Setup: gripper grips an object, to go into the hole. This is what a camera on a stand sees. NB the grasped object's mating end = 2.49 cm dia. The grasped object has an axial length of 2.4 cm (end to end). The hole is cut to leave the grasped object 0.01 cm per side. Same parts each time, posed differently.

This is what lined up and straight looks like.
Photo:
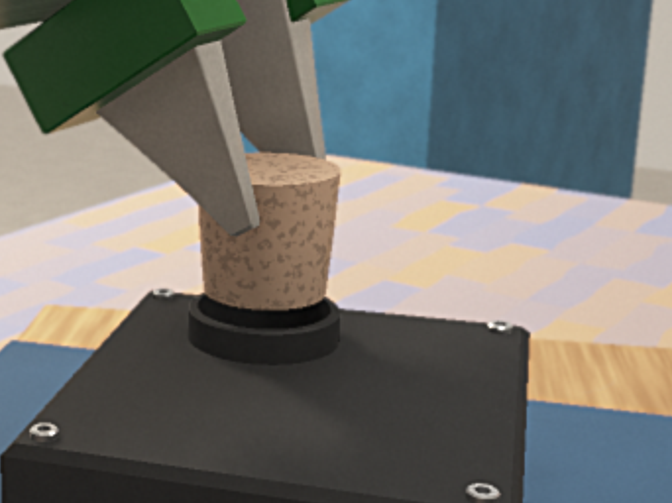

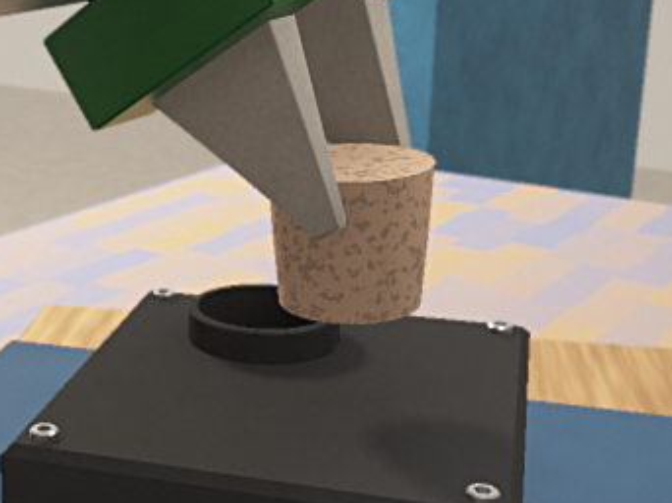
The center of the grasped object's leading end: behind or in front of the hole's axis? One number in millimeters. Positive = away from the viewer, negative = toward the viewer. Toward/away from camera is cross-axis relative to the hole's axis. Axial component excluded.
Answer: -26.3
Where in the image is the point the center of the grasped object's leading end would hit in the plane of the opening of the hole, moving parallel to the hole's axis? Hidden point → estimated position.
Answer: (346, 361)

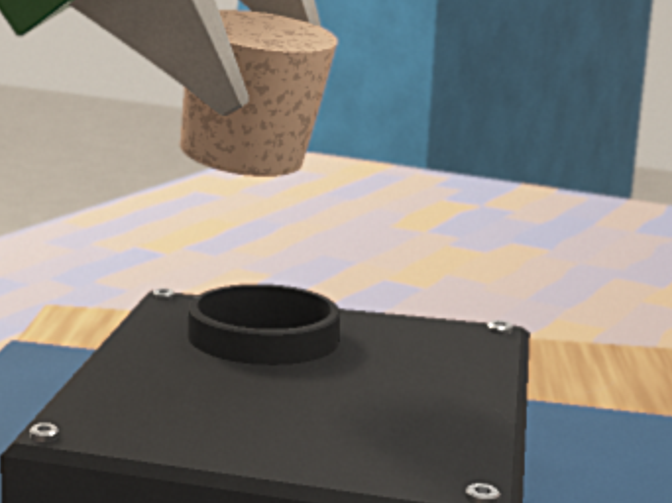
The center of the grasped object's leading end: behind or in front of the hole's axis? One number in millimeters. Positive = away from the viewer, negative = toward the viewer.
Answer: 2.3
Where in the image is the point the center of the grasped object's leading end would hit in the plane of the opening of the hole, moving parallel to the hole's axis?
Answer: (237, 301)

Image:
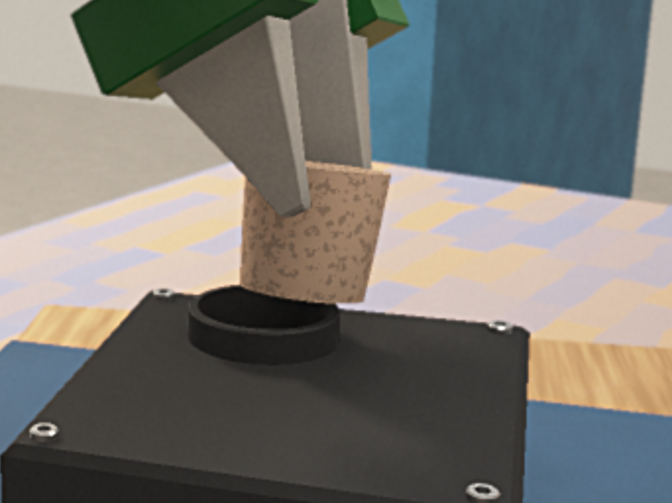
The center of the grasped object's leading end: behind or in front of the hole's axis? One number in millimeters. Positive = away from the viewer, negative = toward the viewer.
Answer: -2.8
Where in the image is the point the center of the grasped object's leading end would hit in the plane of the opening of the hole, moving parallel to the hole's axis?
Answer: (300, 313)

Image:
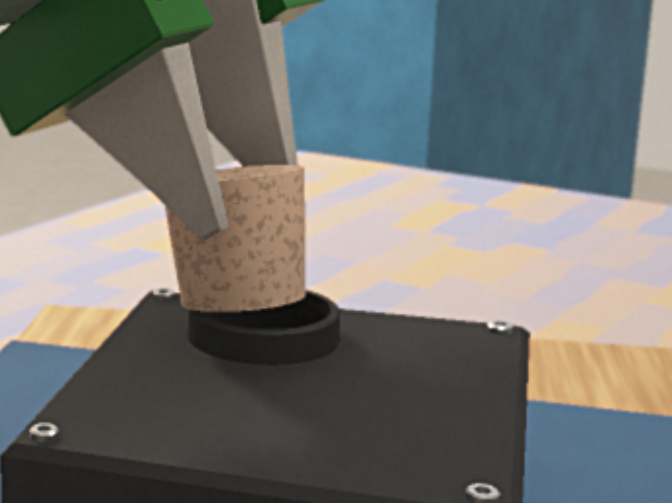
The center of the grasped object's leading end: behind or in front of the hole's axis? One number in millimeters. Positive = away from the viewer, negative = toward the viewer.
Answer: -4.3
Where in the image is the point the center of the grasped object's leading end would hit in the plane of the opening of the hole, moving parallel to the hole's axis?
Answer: (242, 313)

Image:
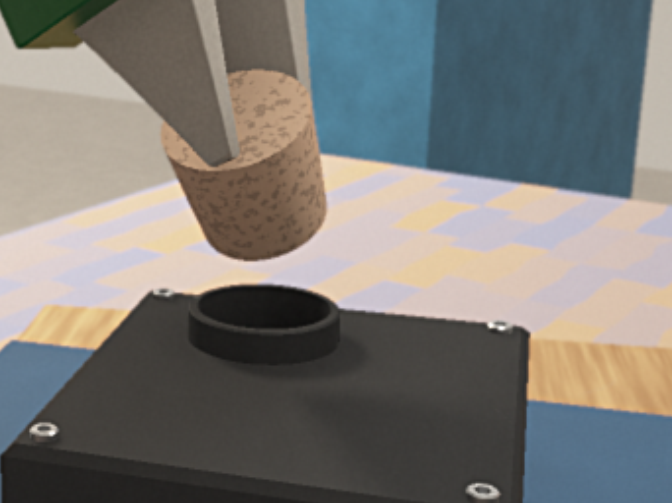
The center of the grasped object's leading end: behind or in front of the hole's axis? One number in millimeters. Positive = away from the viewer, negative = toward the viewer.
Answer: -3.3
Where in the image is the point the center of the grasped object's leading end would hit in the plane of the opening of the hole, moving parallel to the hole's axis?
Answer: (261, 312)

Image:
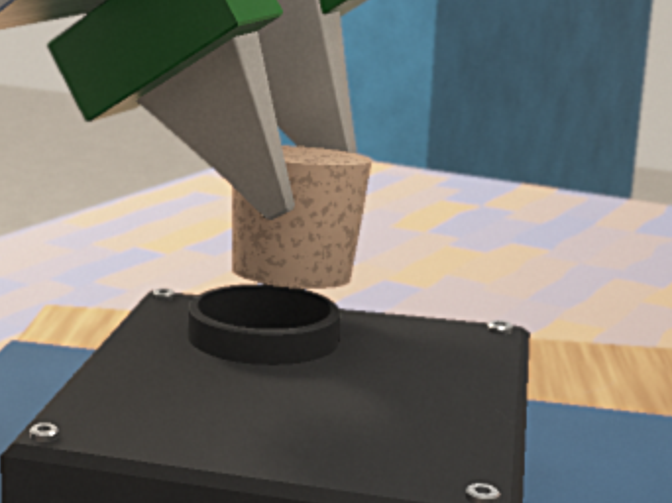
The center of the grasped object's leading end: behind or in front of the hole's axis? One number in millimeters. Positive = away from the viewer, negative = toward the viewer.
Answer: 9.5
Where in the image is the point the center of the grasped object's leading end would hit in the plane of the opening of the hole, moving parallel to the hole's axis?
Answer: (290, 291)

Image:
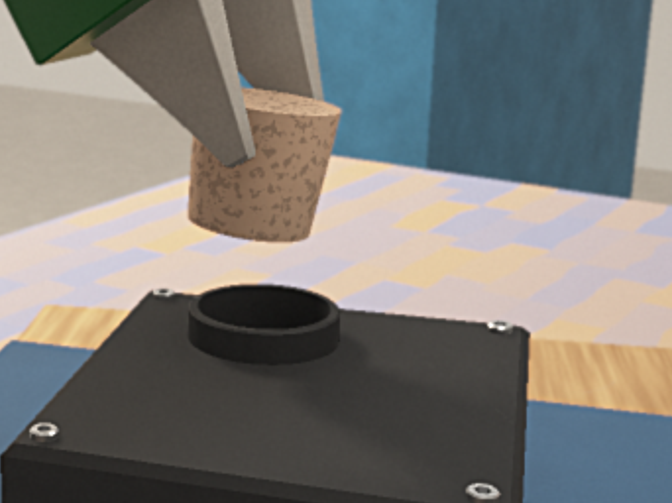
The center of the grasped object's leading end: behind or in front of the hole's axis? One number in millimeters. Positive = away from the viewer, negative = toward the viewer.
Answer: 0.3
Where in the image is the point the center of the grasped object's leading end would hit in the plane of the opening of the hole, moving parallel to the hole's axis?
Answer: (245, 305)
